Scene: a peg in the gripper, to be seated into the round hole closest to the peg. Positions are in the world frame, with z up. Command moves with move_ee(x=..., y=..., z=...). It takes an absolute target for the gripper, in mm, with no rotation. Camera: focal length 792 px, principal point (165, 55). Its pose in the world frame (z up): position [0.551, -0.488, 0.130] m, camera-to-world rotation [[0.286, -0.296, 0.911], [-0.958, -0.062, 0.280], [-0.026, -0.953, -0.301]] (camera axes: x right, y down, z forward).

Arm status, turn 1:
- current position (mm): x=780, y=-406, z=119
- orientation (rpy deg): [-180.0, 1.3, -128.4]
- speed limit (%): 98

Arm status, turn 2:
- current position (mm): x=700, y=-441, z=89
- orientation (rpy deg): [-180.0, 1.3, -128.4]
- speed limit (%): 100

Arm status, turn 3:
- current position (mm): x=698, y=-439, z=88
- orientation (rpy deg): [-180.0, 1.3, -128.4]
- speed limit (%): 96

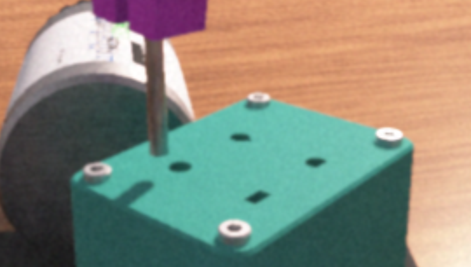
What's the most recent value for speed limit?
96%

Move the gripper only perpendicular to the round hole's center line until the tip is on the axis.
move_ee(x=702, y=-442, z=88)

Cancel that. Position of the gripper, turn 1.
x=780, y=-406, z=119
